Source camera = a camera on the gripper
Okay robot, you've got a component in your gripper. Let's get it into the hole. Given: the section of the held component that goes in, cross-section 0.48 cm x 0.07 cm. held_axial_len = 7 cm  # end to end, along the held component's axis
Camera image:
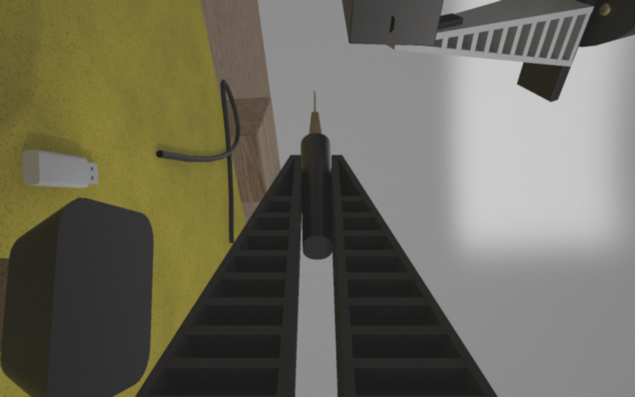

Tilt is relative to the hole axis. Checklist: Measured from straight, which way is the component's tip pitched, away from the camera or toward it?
The tip is pitched 2° toward the camera.
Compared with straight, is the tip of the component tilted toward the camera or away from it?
The tip is tilted 2° toward the camera.
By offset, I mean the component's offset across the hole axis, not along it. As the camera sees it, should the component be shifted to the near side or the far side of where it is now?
the near side
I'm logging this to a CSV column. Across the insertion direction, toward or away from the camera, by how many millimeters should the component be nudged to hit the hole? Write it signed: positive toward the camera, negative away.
16.8
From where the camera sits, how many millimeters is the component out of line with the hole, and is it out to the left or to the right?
29.8 mm, to the left
